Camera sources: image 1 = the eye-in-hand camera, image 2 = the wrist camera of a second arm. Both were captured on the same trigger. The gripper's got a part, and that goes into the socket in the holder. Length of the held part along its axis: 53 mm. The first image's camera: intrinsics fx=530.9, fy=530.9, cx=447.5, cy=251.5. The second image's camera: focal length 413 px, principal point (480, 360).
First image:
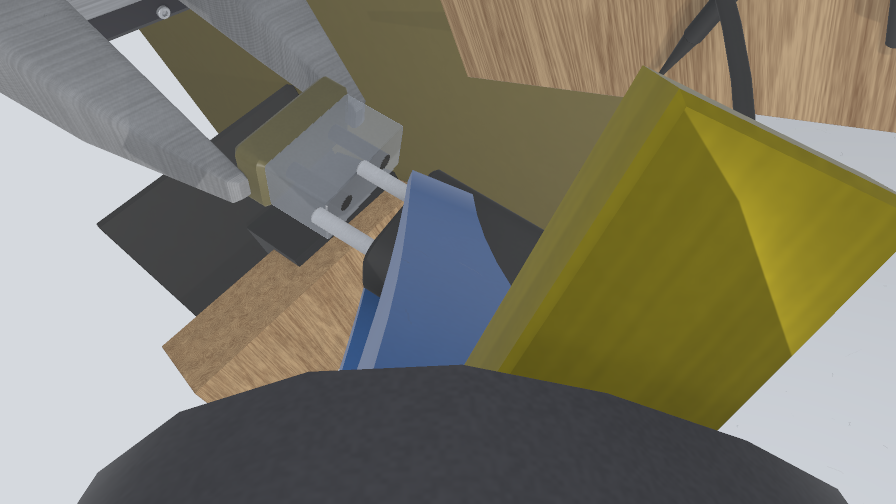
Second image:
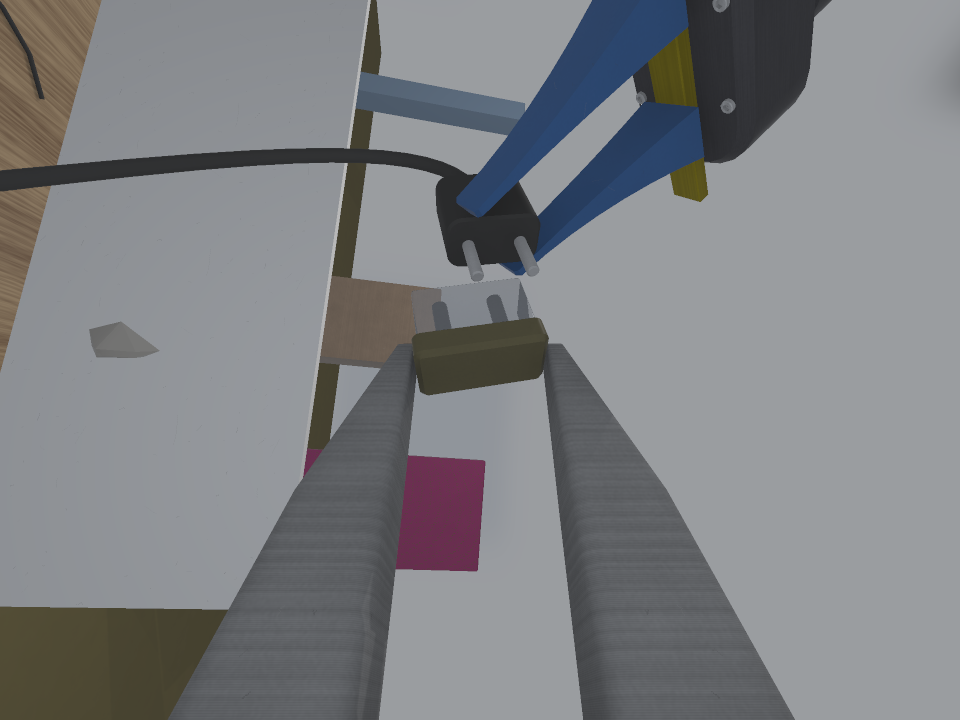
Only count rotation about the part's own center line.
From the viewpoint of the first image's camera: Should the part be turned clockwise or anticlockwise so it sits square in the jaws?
clockwise
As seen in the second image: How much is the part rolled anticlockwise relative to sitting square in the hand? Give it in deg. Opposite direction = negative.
-32
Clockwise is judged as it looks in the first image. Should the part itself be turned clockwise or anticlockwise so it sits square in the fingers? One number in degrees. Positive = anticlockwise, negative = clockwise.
-32
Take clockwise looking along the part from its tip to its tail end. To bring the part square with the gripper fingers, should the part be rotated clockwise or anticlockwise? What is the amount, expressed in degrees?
anticlockwise, 32°
